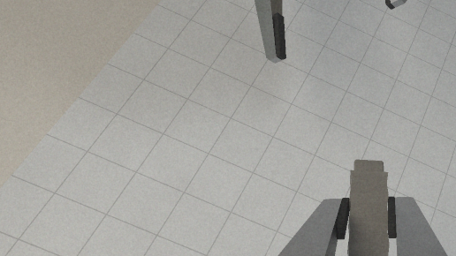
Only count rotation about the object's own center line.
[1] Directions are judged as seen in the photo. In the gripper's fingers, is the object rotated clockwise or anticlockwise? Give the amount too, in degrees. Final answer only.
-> clockwise, 7.5 degrees
